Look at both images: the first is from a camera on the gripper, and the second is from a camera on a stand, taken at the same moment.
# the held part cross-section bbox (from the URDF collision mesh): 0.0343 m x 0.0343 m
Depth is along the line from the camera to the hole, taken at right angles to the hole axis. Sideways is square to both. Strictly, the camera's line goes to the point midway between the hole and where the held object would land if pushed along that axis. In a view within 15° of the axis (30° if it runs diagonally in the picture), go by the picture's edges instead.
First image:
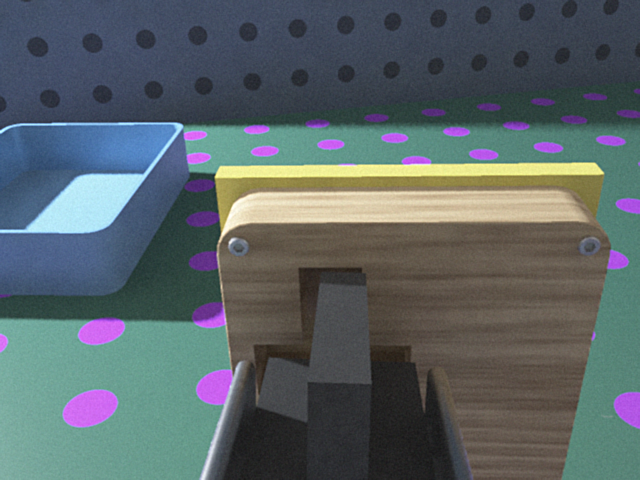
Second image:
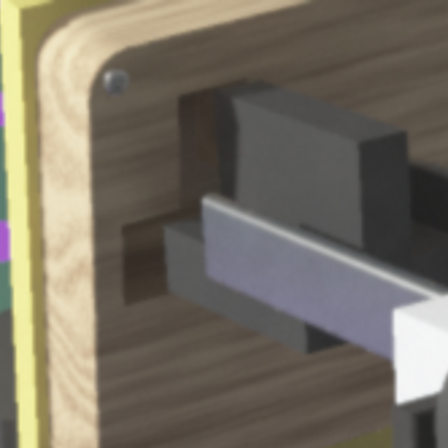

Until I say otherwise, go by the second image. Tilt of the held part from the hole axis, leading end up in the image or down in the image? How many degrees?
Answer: down, 7°
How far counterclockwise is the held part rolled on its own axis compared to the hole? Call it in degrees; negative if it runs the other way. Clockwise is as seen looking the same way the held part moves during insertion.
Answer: -2
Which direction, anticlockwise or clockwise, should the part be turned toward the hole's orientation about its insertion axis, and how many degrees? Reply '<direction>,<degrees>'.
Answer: anticlockwise,2
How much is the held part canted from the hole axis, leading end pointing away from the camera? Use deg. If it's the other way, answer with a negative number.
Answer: 6
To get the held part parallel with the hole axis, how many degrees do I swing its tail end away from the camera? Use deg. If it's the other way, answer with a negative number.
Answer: 6
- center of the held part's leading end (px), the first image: (342, 340)
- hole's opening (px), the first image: (331, 335)
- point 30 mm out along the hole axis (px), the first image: (327, 427)
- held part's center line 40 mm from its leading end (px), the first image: (338, 451)
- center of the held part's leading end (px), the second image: (243, 178)
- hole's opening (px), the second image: (213, 185)
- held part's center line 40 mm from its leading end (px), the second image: (367, 228)
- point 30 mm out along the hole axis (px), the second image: (303, 249)
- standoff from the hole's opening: 6.0 mm
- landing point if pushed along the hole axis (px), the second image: (225, 166)
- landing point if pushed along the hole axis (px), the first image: (342, 325)
